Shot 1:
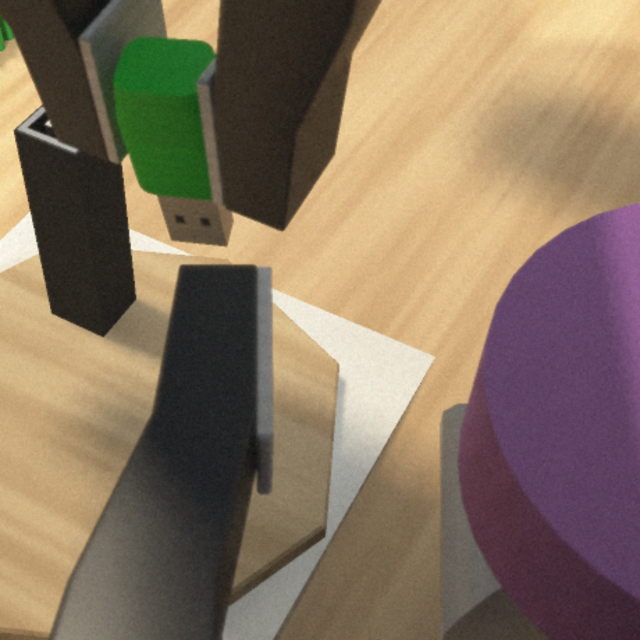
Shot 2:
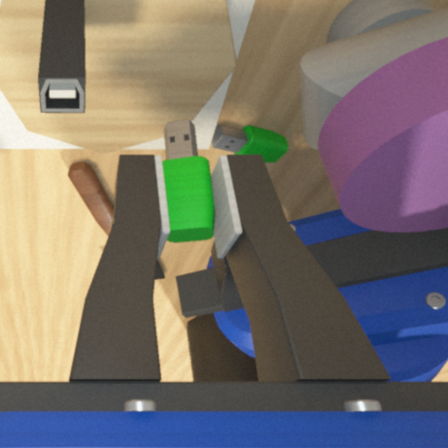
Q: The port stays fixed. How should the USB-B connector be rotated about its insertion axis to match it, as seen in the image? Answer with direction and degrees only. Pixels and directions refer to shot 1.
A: clockwise 17.1 degrees
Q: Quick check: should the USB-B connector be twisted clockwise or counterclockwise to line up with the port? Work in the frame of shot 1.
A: clockwise
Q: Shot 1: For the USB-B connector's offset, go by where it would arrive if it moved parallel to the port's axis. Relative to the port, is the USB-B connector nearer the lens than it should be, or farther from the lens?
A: Nearer
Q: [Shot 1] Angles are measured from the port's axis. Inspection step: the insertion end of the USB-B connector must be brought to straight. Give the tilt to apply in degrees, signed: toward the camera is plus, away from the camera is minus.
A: 9.8°
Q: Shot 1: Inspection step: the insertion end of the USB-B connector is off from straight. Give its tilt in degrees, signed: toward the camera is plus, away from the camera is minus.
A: -9.8°
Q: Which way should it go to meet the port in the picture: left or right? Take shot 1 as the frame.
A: Left
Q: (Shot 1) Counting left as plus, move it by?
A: 18.8 mm
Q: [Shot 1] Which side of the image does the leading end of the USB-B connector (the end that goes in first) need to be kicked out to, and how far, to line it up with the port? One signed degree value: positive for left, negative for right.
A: 8.7°
